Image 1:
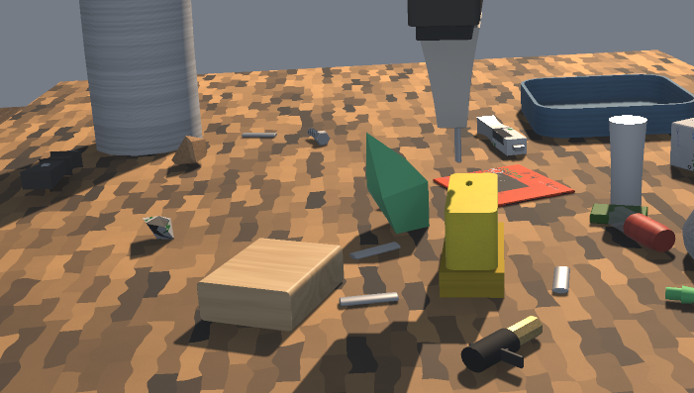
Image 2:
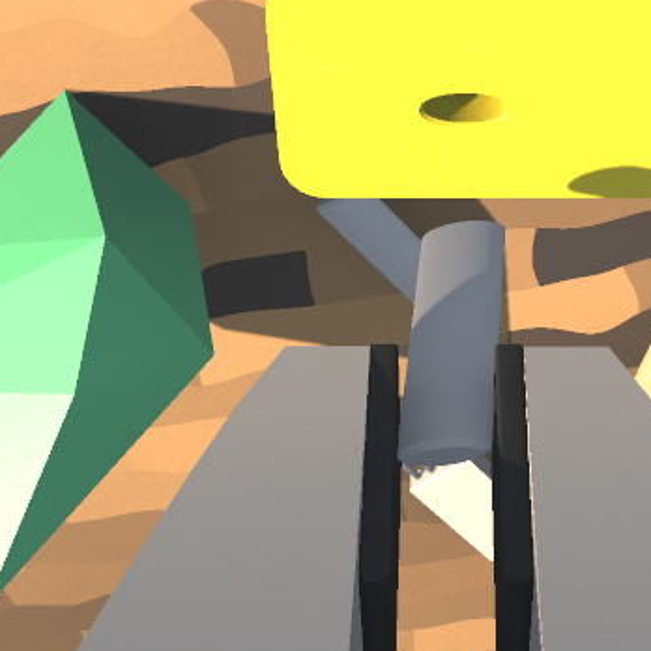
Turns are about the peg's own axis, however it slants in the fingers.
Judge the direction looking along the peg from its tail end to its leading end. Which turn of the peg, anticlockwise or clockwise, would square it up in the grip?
Clockwise

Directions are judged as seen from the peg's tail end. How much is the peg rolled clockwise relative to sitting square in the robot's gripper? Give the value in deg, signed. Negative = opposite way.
-14

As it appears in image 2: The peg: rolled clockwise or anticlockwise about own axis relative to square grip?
Anticlockwise
